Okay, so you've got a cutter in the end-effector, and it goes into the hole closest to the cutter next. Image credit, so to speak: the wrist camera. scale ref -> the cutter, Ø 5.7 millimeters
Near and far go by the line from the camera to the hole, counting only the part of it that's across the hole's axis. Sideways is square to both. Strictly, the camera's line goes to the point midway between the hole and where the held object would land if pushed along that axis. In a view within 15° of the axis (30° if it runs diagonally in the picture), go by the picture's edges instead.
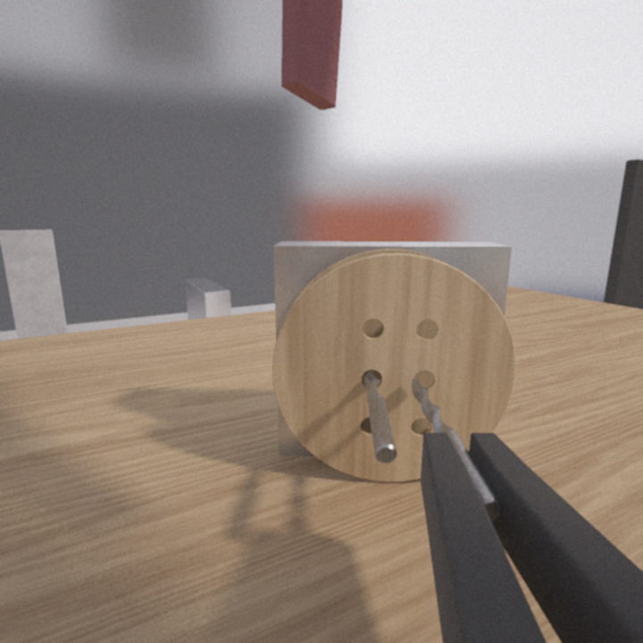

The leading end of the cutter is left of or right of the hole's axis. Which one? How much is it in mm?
3.2 mm left

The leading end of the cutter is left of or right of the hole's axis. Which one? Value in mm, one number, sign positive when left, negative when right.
+3.2

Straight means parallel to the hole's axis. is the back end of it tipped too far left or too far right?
right

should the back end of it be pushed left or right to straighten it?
left

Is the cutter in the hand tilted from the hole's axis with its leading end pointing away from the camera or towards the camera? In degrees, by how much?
2° towards

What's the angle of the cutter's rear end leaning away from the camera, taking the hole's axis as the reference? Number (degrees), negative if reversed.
+2

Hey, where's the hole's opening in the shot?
(424, 380)

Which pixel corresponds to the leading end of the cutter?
(416, 384)

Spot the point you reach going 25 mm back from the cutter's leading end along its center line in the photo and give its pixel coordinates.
(434, 415)

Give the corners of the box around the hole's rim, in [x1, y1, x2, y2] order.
[413, 370, 435, 389]

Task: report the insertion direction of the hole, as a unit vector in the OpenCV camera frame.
[0.04, -0.25, 0.97]

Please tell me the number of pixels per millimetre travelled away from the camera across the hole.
2.5

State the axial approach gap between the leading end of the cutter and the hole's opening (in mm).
2.2

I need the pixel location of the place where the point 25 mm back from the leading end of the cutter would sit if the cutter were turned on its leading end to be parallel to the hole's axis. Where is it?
(430, 415)

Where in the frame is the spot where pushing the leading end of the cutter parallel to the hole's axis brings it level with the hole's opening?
(415, 382)
